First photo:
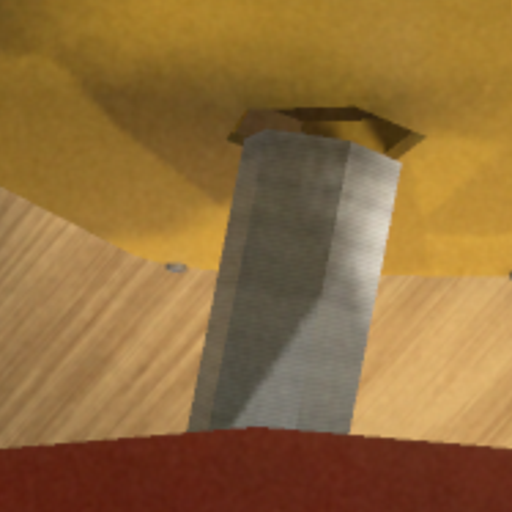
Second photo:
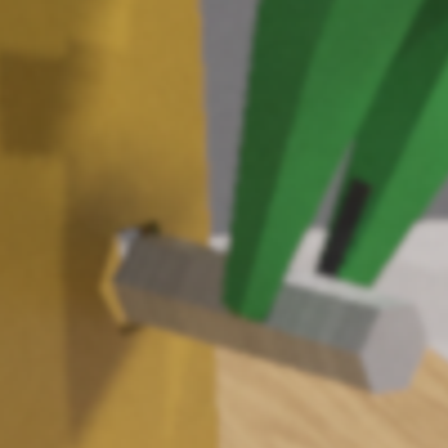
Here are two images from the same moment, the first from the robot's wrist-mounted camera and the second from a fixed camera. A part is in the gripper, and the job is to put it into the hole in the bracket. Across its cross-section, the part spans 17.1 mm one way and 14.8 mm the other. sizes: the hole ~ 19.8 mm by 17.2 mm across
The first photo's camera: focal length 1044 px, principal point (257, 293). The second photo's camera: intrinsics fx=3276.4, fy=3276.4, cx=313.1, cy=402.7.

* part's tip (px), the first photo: (321, 150)
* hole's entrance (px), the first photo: (323, 138)
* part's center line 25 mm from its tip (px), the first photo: (275, 385)
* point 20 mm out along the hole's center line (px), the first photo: (309, 326)
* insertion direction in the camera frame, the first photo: [0.08, -0.98, 0.16]
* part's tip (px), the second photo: (145, 276)
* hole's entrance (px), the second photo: (139, 277)
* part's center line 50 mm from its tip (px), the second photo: (349, 335)
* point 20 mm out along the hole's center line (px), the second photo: (228, 288)
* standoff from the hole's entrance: 1 mm
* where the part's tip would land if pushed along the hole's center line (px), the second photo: (139, 275)
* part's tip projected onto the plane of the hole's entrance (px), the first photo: (322, 137)

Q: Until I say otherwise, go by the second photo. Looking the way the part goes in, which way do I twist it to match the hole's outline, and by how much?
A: Counterclockwise, 4.9°

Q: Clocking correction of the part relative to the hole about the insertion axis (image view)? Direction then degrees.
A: CCW 4.9 deg

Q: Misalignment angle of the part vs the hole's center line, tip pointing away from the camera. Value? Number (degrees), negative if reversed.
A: 6.8

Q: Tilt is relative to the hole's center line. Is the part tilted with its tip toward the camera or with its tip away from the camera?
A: It's tilted 6.8° with its tip away from the camera.

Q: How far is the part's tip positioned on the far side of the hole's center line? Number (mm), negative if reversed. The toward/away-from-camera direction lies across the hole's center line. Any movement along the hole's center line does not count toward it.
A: 0
